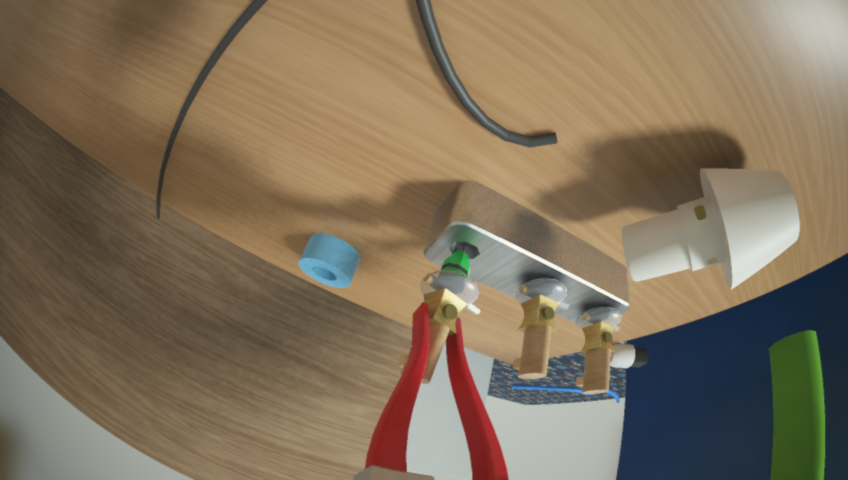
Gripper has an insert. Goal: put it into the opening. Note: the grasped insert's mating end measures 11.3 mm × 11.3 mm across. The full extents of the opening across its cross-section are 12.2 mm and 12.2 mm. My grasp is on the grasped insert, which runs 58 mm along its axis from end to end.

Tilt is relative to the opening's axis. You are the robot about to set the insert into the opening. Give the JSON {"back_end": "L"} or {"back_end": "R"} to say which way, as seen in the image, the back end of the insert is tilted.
{"back_end": "L"}
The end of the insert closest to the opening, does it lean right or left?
It leans right.
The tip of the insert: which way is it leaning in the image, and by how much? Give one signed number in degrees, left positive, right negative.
-6.4°
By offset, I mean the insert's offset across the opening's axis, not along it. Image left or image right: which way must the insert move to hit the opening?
Image right
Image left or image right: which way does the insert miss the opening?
Image left
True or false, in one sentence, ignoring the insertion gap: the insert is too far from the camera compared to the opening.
True, it is too far from the camera.
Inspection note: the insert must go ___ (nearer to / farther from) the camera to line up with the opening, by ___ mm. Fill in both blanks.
Nearer to, 3 mm
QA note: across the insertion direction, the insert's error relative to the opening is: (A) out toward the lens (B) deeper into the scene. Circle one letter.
B
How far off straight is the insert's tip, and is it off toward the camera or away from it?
3.0°, away from the camera
